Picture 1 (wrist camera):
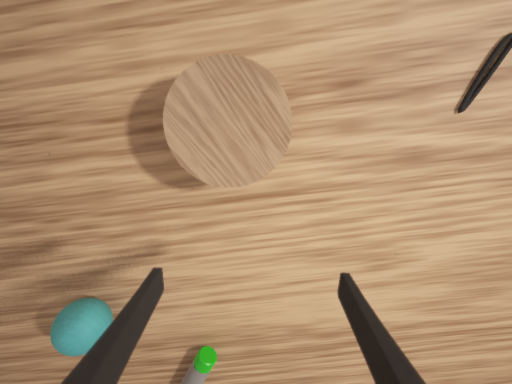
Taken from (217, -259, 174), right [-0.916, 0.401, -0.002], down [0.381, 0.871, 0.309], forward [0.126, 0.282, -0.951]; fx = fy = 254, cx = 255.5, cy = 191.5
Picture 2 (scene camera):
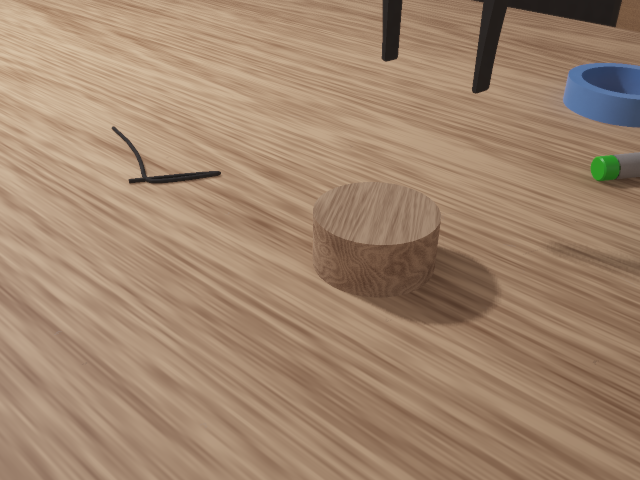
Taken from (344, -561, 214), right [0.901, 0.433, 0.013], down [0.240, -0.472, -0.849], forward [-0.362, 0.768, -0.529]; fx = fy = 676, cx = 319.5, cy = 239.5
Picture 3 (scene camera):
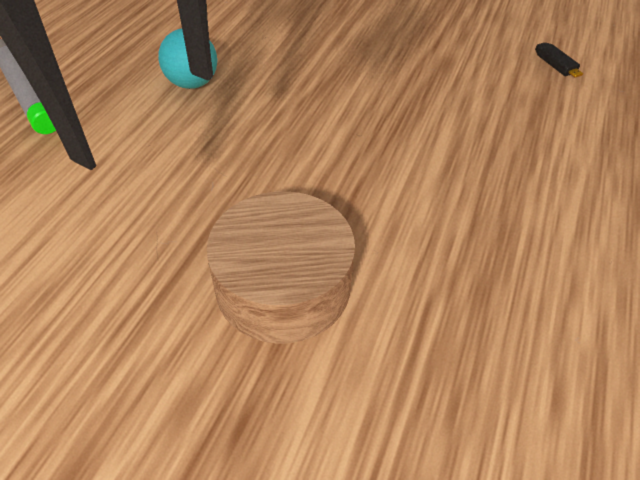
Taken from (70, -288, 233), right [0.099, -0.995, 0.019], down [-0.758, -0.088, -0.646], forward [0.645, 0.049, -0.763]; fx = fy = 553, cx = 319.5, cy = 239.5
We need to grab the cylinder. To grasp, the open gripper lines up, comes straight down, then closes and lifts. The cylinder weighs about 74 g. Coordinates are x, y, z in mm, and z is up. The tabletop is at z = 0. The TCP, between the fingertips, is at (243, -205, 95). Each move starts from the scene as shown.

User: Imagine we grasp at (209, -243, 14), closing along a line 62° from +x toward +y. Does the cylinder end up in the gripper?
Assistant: No.

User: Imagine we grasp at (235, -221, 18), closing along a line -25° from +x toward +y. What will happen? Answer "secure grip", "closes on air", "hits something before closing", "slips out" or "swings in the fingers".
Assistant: hits something before closing

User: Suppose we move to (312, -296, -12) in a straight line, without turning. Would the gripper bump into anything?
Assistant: Yes.
